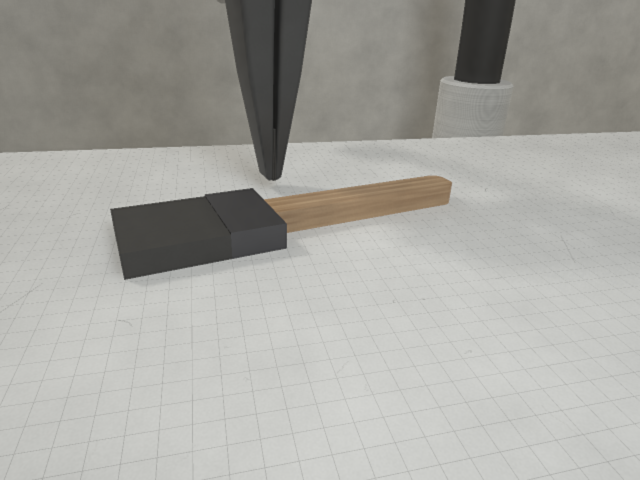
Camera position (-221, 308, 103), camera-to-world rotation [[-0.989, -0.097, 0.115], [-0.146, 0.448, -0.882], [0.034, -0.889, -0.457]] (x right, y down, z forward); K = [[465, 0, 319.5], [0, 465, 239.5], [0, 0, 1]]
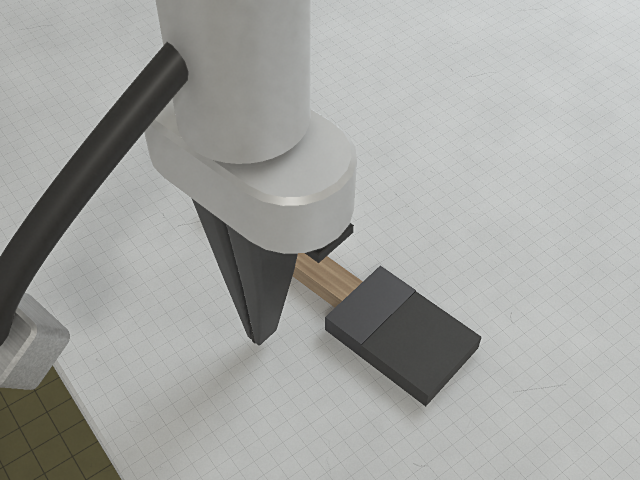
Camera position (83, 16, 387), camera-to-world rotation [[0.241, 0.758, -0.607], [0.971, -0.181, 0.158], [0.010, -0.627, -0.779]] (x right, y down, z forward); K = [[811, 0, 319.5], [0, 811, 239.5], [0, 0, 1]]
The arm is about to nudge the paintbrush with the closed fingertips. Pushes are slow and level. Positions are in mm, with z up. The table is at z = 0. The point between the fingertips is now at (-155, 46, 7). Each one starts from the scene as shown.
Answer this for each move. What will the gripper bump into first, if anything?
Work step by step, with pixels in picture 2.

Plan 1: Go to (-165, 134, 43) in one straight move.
Path of the gripper's tip: (262, 334) to (414, 250)
Height above the table: 7 mm to 43 mm
Nothing is in the way.
Answer: Nothing

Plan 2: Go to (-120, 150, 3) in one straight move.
Path of the gripper's tip: (262, 334) to (462, 353)
Height above the table: 7 mm to 3 mm
After 36 mm, a finger hits the paintbrush at (332, 322).
Answer: The paintbrush
